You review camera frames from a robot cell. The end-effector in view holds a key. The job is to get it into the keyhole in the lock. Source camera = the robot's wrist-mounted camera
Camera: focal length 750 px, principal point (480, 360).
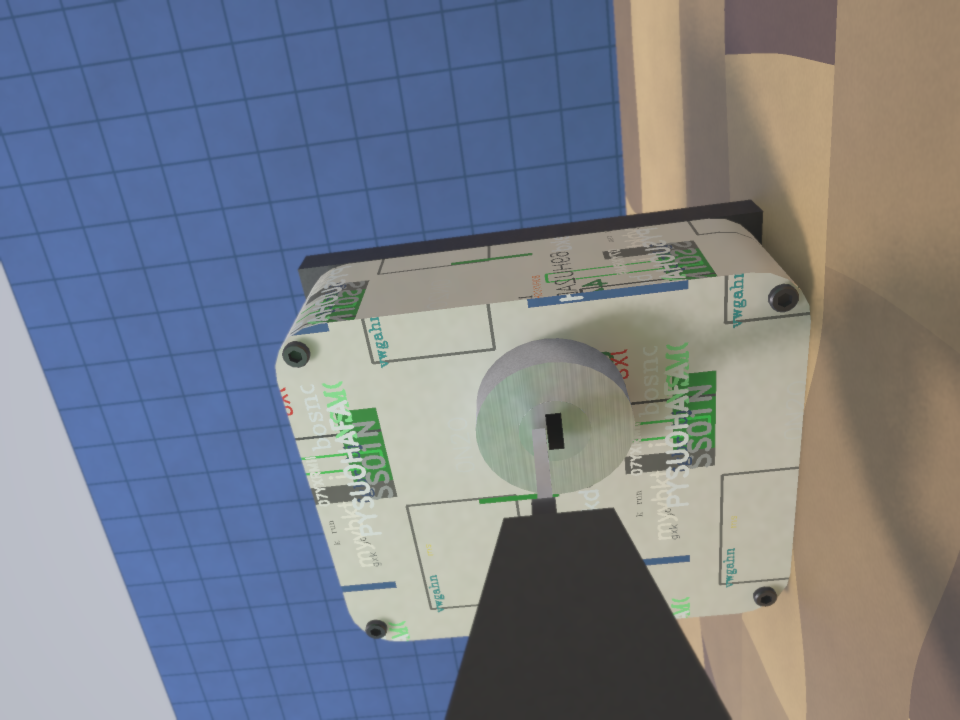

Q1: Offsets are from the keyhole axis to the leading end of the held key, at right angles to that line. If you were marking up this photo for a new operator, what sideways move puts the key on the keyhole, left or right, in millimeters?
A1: Right, 3 mm

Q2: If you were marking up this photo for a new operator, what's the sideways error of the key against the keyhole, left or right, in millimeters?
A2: Left, 3 mm
